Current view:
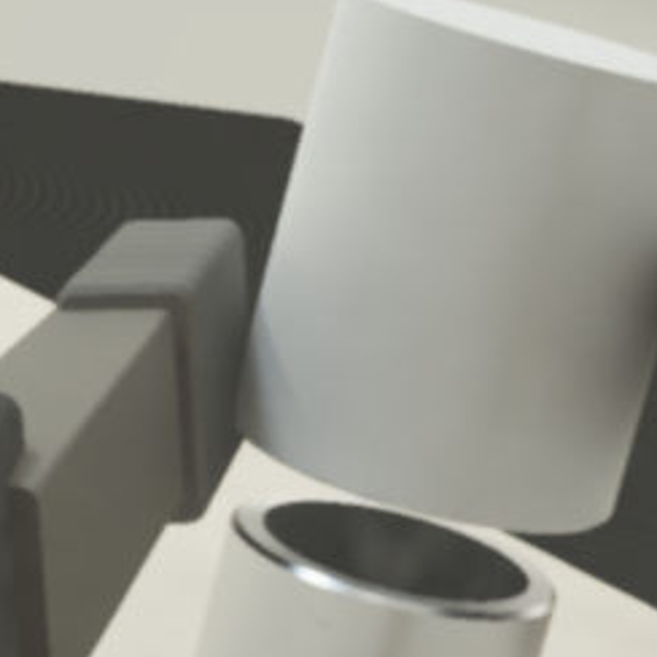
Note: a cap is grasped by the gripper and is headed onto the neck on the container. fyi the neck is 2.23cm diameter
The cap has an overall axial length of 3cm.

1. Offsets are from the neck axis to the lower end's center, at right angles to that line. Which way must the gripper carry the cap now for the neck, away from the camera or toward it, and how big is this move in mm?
Toward the camera, 2 mm.
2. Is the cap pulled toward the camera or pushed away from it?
pushed
